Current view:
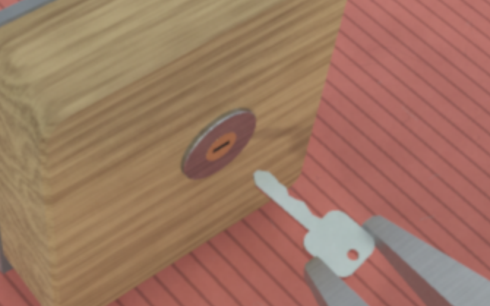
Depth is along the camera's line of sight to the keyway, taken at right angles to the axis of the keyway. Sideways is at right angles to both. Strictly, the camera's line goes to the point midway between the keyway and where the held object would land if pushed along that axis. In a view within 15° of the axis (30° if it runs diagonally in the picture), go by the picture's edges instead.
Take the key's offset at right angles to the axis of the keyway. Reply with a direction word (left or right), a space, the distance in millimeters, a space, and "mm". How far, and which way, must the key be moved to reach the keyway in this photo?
left 2.2 mm
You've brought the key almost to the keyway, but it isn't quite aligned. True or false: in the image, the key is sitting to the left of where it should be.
False
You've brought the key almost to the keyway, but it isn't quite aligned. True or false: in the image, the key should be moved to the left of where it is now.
True
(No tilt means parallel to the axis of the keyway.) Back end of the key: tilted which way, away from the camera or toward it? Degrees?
Away from the camera, 9°
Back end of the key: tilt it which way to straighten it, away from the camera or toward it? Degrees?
Toward the camera, 9°
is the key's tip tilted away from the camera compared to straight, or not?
no
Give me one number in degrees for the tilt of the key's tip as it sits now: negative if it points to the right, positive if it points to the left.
+6°
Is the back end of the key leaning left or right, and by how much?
Right, 6°
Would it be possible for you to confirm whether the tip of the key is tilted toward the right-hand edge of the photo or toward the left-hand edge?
It is tilted toward the left-hand edge.
